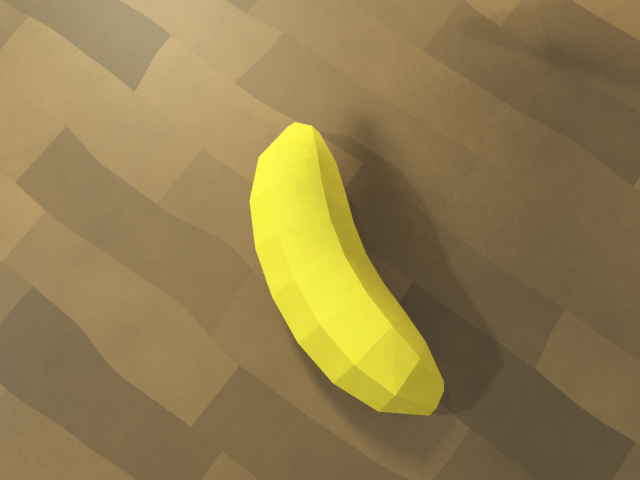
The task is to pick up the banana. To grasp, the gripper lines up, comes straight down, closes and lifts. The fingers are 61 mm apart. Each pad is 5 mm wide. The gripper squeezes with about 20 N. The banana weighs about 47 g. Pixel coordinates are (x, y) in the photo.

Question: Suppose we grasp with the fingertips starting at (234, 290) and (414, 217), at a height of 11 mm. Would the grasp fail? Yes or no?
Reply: No
